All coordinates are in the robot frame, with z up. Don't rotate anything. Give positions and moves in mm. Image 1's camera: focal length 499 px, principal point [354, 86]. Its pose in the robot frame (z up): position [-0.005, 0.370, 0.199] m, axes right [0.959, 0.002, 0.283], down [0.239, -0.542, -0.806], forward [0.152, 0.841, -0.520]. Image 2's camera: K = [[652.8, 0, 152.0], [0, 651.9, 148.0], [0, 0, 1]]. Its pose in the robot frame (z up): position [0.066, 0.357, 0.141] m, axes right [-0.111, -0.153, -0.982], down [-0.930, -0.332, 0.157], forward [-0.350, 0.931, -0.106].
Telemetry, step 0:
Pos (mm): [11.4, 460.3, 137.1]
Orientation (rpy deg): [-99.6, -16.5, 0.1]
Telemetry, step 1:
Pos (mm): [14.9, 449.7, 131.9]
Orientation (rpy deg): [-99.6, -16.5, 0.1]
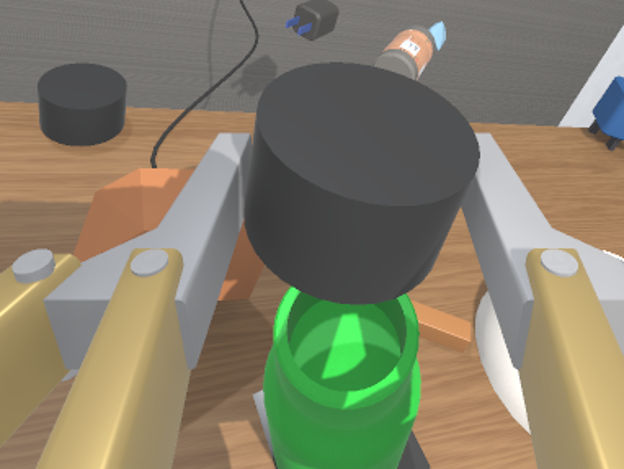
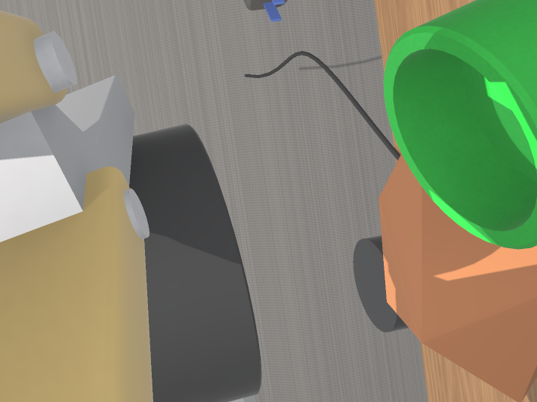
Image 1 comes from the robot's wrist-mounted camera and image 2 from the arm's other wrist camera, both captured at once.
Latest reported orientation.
[-99.6, -16.5, 0.1]
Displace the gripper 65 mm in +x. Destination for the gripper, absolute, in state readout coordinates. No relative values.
[79.9, 449.7, 131.9]
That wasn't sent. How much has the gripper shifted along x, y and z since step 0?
[3.5, -10.6, -5.2]
